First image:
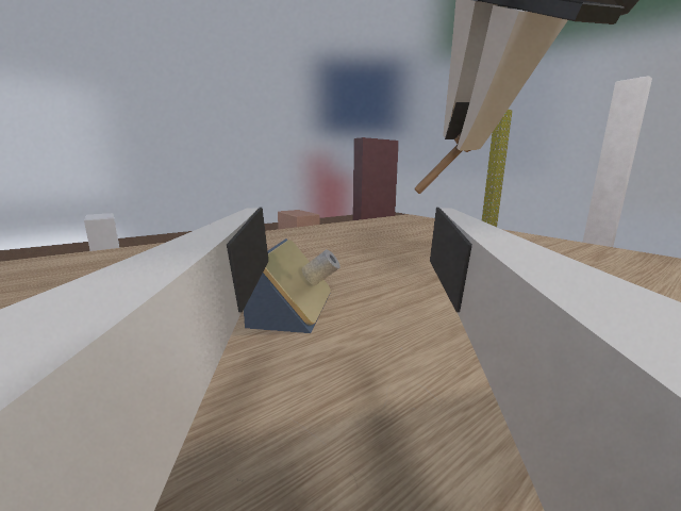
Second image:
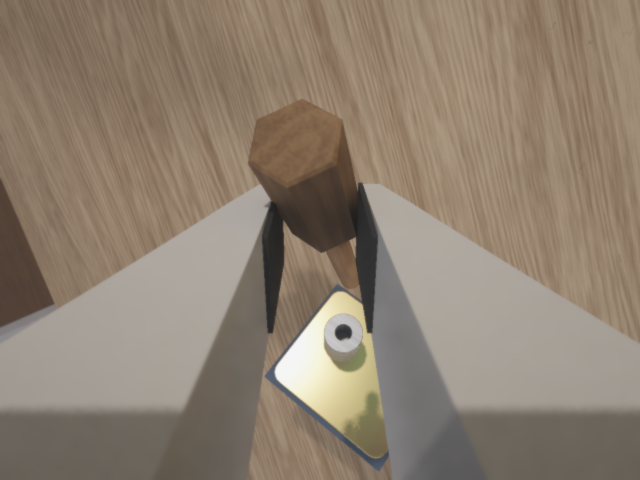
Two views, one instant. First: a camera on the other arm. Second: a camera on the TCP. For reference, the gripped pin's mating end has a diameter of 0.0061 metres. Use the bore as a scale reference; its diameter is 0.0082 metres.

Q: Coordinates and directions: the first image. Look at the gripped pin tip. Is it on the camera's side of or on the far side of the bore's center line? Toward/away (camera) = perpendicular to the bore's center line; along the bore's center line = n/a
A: Camera's side
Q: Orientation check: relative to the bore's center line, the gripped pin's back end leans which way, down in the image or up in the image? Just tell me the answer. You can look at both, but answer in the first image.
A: Up
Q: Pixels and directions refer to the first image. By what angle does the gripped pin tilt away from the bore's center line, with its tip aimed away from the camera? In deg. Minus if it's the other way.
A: -5
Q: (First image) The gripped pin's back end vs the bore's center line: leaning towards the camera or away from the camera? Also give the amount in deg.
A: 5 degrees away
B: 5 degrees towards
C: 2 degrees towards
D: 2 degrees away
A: A
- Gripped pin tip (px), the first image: (416, 191)
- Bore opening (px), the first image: (332, 258)
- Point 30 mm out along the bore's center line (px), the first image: (363, 236)
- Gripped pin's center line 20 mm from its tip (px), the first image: (437, 170)
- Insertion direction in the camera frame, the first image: [-0.78, 0.57, 0.25]
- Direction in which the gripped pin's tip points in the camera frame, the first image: [-0.69, 0.71, 0.16]
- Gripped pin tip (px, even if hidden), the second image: (351, 279)
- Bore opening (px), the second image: (343, 332)
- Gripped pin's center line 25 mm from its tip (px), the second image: (339, 250)
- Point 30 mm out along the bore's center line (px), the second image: (347, 315)
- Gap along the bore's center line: 81.5 mm
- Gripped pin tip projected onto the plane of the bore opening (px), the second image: (339, 339)
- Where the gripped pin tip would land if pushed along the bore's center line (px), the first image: (330, 255)
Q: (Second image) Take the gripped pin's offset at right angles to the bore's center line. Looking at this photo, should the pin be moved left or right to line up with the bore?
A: It should be moved right.
